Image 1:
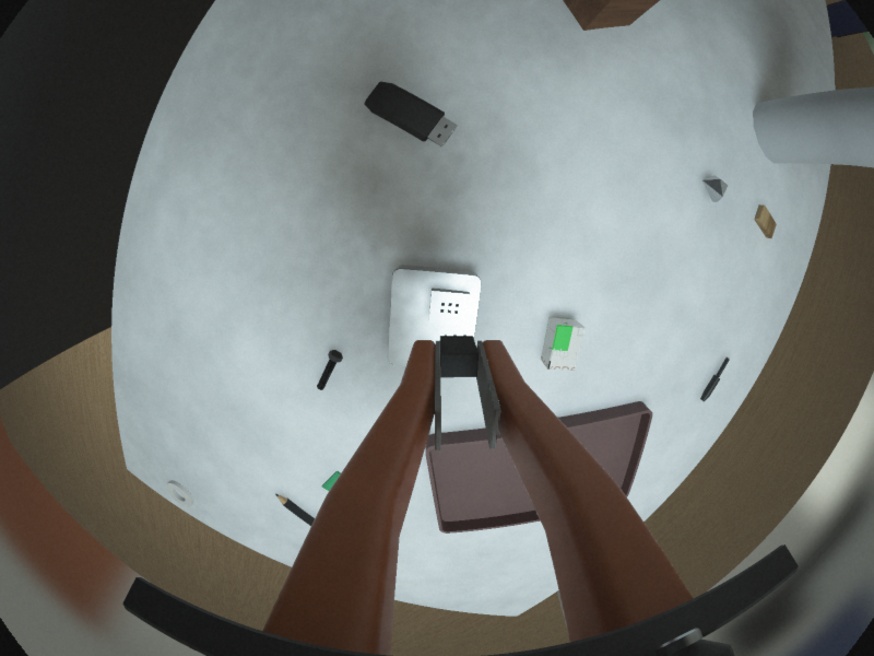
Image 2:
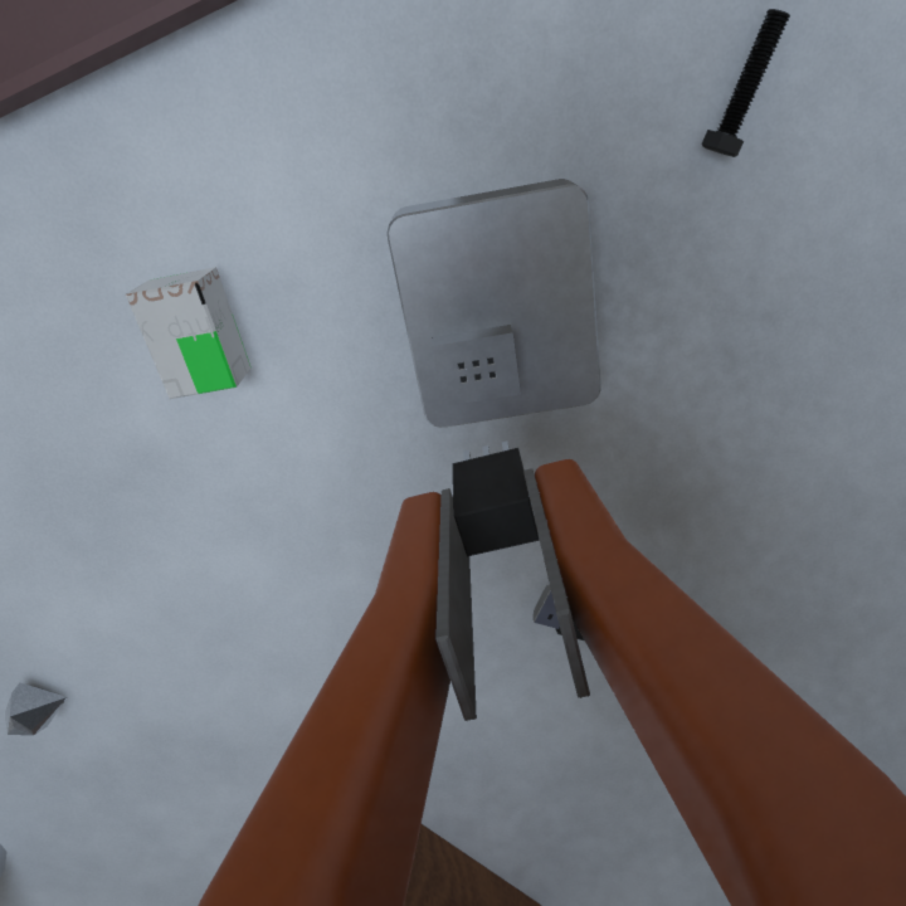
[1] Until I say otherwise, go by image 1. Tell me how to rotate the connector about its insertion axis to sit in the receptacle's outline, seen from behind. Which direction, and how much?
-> Clockwise, 6 degrees
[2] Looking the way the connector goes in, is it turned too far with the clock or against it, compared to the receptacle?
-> Against it
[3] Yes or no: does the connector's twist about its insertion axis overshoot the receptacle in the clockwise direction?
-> No
